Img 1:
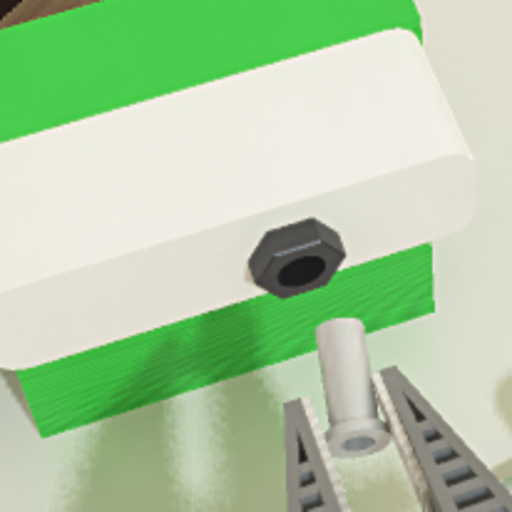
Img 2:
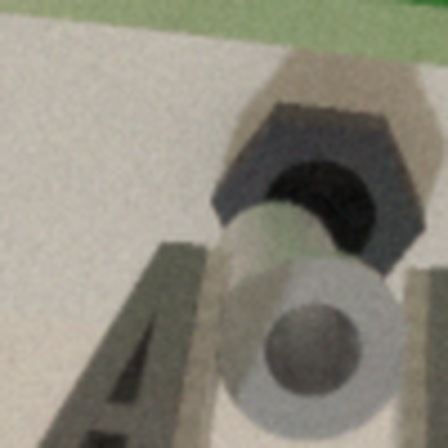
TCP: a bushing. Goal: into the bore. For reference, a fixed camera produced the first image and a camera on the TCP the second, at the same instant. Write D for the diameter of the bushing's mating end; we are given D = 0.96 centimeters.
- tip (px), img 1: [339, 329]
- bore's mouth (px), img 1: [301, 271]
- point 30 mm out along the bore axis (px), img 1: [348, 402]
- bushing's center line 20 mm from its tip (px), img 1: [355, 427]
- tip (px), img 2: [273, 261]
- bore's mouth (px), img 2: [318, 216]
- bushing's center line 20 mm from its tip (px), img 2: [307, 336]
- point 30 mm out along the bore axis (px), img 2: [304, 337]
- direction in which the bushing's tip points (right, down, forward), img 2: [-0.10, -0.28, 0.96]
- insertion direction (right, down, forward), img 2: [0.07, -0.33, 0.94]
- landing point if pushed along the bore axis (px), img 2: [283, 209]
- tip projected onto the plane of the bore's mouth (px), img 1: [316, 267]
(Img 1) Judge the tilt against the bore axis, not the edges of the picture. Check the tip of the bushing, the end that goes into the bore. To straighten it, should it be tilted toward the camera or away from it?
Away from it
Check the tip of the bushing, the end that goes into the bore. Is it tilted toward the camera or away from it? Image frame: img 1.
Toward the camera
